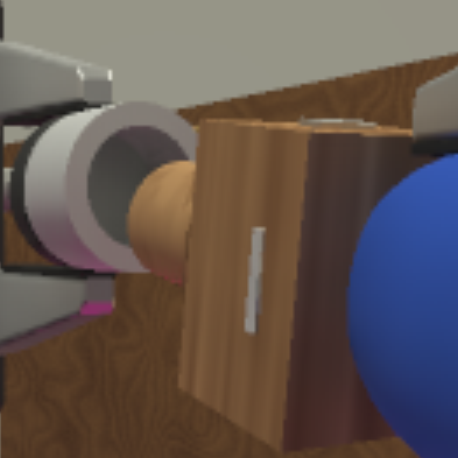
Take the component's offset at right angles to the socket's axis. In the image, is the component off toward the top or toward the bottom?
Bottom
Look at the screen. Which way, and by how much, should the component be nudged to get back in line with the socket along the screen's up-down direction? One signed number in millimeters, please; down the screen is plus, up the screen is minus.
-5.3 mm
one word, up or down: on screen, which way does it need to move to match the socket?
up
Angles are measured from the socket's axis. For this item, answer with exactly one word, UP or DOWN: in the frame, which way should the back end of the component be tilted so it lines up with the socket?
UP
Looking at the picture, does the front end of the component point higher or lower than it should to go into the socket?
higher
